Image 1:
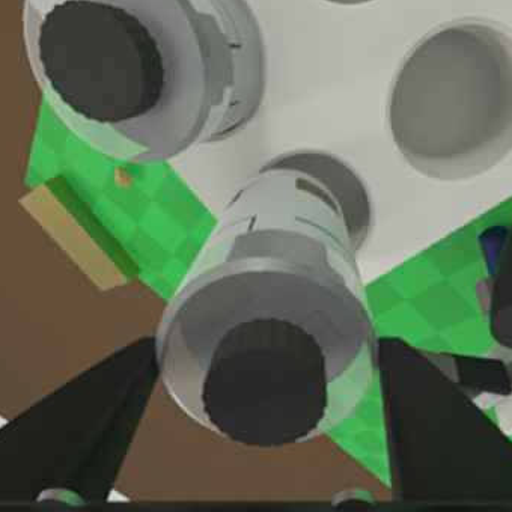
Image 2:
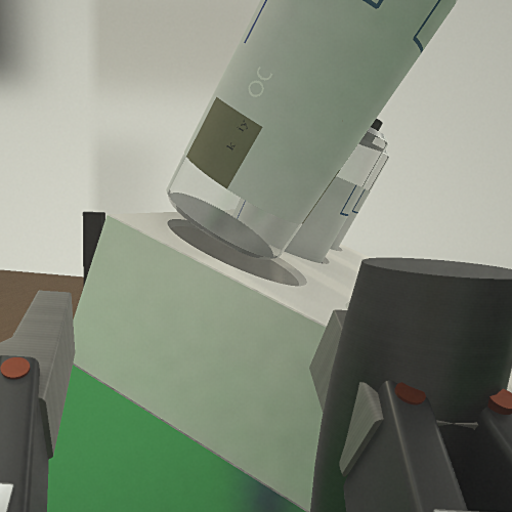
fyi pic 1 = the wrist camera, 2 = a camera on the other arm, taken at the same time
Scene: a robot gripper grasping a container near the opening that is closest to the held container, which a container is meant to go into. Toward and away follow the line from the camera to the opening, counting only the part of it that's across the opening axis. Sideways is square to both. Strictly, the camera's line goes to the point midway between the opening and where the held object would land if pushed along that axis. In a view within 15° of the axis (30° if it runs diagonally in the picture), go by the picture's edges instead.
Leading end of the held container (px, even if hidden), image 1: [286, 229]
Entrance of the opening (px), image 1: [310, 217]
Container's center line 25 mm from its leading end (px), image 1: [283, 248]
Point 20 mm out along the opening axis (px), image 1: [304, 234]
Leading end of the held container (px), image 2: [221, 224]
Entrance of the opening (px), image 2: [237, 250]
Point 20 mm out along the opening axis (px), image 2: [262, 197]
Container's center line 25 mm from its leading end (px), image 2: [259, 161]
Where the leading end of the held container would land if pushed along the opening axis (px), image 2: [215, 238]
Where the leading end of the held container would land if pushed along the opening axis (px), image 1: [288, 225]
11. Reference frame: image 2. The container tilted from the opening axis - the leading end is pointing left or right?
Left
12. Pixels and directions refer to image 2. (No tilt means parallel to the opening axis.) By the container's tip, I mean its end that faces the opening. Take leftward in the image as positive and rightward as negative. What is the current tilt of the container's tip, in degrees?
7°
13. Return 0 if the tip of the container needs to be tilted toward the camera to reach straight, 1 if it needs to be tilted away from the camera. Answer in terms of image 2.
0
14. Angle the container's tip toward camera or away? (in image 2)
toward
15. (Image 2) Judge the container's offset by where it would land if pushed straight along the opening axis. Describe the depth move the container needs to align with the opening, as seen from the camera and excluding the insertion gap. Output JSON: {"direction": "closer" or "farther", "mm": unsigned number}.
{"direction": "closer", "mm": 5.3}
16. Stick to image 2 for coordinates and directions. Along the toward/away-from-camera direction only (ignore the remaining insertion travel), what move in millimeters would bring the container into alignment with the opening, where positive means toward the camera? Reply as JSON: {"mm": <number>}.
{"mm": 5.3}
